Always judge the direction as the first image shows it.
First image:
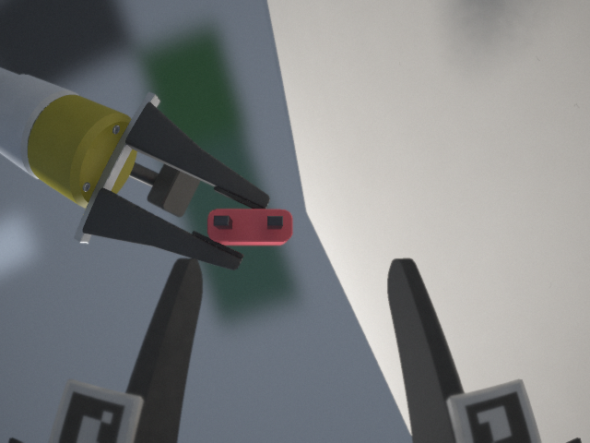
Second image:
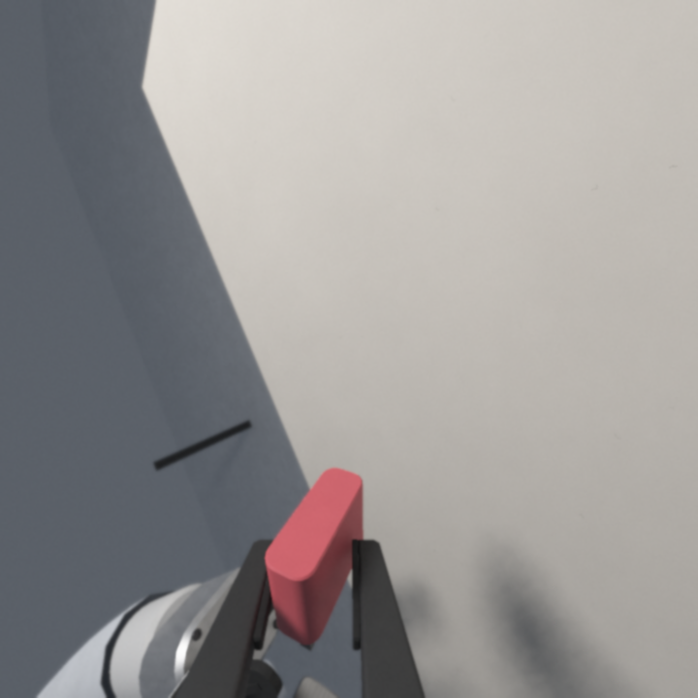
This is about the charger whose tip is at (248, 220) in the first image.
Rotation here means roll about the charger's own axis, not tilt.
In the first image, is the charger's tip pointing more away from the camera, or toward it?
toward
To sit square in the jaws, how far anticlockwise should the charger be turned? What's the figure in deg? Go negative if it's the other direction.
-25
